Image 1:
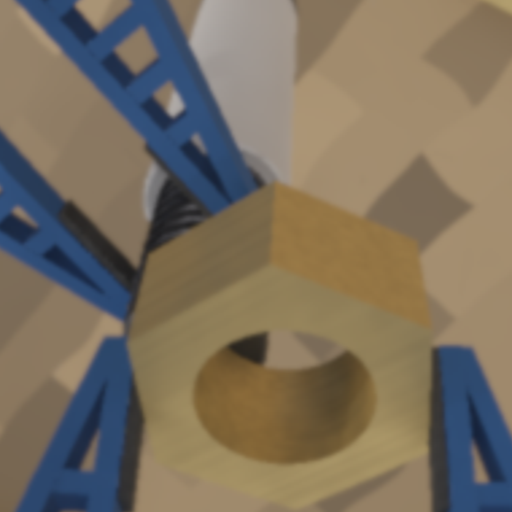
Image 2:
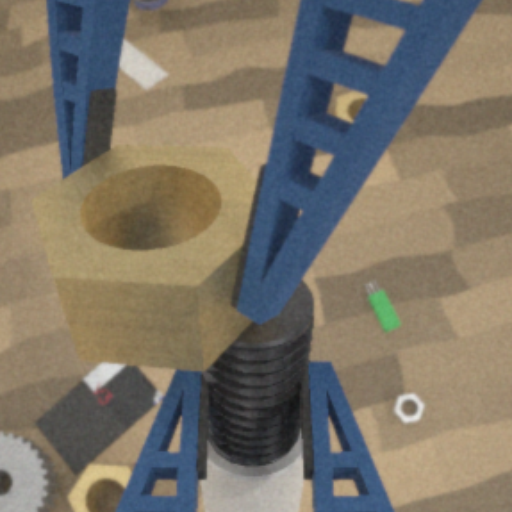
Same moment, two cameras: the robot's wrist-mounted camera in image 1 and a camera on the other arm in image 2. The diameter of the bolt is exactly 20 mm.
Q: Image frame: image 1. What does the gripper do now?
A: Shift the held hex nut 11.5 mm to the left and 9.6 mm further from the camera. Then push it straight on.

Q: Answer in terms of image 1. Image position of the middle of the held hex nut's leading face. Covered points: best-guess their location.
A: (287, 308)

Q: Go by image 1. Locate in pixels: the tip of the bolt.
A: (192, 353)

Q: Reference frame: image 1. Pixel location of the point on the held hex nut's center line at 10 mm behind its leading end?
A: (285, 360)

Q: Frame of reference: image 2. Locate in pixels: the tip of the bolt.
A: (254, 299)

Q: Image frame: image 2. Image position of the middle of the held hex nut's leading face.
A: (161, 289)

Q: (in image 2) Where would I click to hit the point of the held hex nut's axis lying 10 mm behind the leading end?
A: (155, 241)

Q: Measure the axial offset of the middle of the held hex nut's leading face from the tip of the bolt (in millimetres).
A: 0.8

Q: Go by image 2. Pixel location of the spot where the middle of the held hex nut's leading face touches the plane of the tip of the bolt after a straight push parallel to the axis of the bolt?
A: (162, 293)

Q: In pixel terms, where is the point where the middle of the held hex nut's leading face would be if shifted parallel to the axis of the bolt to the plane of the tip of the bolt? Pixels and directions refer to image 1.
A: (287, 304)
